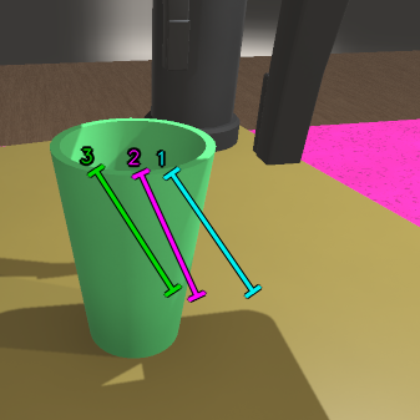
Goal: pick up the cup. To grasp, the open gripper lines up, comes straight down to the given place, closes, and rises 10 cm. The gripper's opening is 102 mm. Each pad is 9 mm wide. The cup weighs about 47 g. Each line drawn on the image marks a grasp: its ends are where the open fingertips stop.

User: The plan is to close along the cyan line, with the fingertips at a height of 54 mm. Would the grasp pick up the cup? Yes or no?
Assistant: No
